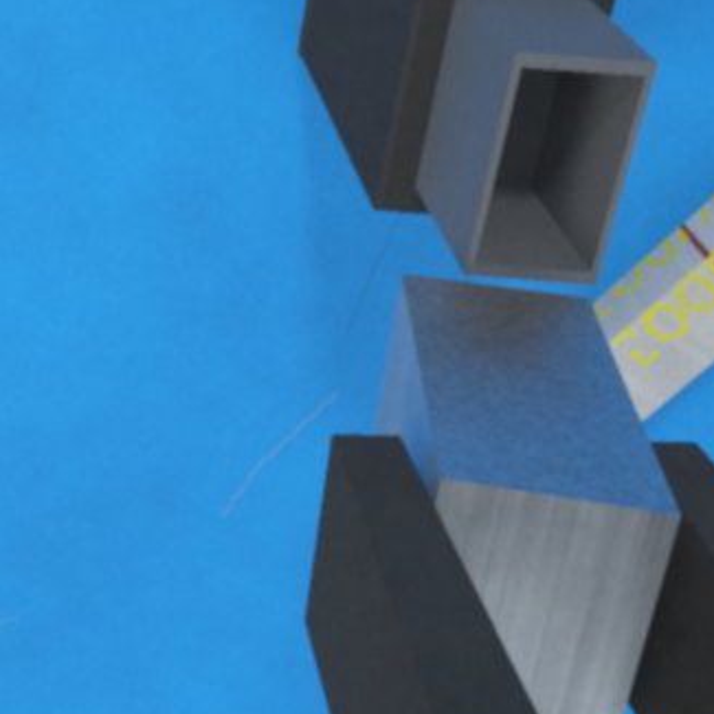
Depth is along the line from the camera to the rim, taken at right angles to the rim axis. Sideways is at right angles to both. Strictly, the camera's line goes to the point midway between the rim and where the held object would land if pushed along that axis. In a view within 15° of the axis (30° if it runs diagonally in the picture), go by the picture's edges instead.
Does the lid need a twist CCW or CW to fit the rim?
It needs a 2° twist CW.
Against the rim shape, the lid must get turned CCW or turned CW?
CW
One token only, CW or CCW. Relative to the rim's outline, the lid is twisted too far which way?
CCW
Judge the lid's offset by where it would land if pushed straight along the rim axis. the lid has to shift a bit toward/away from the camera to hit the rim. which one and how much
toward, 19.5 mm
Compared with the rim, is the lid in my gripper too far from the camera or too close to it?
It's too far from the camera.
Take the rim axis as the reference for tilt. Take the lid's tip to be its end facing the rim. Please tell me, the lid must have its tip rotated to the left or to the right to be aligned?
To the left.
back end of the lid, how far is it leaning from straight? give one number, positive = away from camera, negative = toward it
-5°
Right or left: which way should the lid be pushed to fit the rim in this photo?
It should be pushed to the right.
